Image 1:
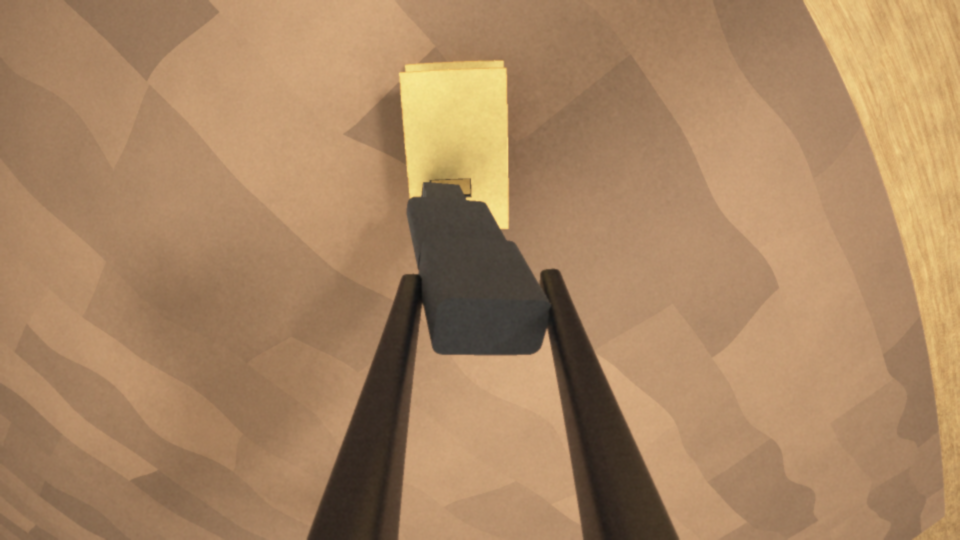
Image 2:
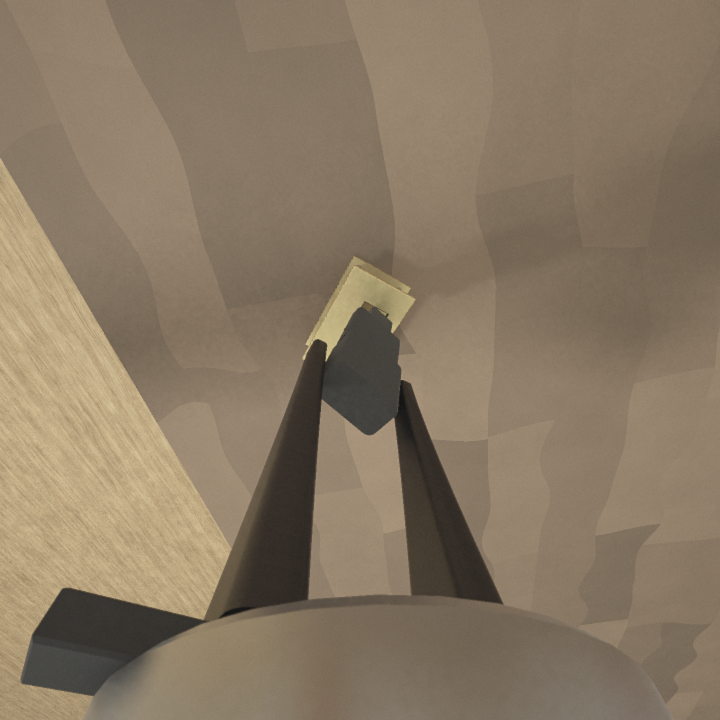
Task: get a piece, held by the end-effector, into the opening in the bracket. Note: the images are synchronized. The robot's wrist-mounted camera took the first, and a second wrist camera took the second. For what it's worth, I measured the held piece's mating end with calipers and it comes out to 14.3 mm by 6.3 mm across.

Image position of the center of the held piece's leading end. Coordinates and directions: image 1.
(439, 190)
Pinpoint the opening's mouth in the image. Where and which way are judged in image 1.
(450, 188)
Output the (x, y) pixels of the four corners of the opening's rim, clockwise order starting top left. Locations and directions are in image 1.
(430, 181), (469, 179), (470, 196), (432, 198)
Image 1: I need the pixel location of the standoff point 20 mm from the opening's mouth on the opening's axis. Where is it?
(448, 209)
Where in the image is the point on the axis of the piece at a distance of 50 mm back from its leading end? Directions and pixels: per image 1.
(462, 249)
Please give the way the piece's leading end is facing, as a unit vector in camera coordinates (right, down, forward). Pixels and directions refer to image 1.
[-0.20, -0.49, 0.85]
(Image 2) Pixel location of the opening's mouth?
(373, 313)
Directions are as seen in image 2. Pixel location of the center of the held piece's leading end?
(379, 318)
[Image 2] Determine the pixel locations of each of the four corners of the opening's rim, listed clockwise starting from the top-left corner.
(364, 302), (388, 314), (381, 324), (358, 312)
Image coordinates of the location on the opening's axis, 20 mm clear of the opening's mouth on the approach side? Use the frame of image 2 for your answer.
(375, 328)
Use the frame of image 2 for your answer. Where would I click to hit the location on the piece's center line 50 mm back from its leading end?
(369, 353)
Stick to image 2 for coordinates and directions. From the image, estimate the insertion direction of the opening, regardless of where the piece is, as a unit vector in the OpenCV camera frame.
[-0.02, -0.50, 0.87]
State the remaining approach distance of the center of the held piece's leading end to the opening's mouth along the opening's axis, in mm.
1.5 mm
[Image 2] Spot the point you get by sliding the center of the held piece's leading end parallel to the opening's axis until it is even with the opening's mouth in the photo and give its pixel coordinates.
(379, 316)
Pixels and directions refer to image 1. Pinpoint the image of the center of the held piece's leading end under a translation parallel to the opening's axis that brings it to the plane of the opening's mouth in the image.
(440, 188)
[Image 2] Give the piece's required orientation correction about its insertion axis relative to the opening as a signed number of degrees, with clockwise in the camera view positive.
-12°
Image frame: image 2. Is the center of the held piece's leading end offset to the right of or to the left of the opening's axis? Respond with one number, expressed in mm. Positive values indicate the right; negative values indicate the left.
3.2
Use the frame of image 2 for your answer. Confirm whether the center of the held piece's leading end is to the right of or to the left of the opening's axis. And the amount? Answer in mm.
Right, 3.2 mm
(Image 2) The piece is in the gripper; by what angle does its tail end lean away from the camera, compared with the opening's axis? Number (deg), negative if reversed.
-7
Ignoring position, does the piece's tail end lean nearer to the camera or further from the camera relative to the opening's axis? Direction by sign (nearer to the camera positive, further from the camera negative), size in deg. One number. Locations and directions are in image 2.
7
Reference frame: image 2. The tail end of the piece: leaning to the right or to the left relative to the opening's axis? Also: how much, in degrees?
Left, 8°
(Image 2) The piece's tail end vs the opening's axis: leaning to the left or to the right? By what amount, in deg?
Left, 8°
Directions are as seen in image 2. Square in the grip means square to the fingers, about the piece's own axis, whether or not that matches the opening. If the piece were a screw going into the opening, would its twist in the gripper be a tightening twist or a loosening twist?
It would be a tightening twist of 12 degrees.
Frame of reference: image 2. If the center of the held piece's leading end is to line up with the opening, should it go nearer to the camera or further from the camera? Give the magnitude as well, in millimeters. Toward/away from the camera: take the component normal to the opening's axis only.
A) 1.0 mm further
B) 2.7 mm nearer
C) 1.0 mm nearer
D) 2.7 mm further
B
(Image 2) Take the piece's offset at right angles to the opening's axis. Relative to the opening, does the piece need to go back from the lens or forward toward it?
Forward toward the lens, 2.7 mm.
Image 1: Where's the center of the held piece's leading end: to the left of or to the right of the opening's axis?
Left
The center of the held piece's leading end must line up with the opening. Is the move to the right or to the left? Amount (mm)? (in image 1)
Right, 4.1 mm
